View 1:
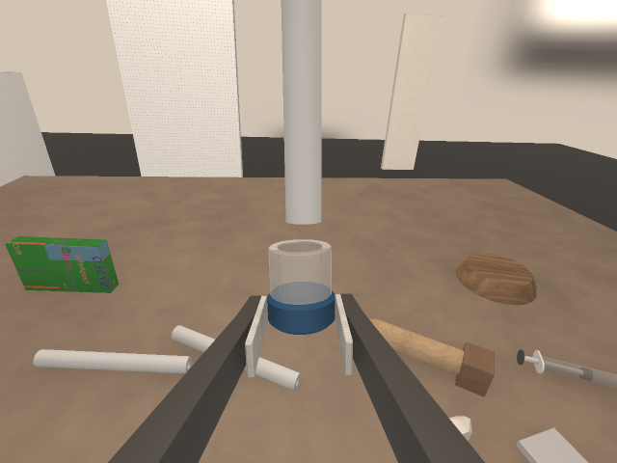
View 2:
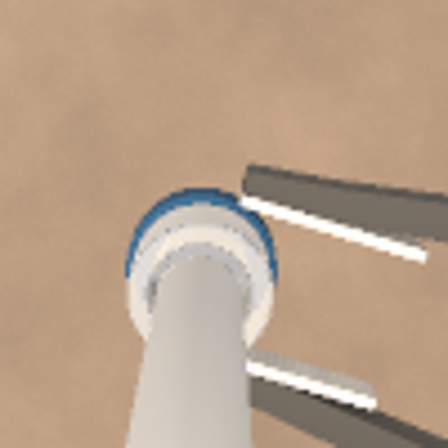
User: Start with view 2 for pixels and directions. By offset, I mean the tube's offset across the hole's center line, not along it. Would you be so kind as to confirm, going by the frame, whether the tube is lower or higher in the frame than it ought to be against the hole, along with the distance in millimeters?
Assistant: Higher, 2 mm
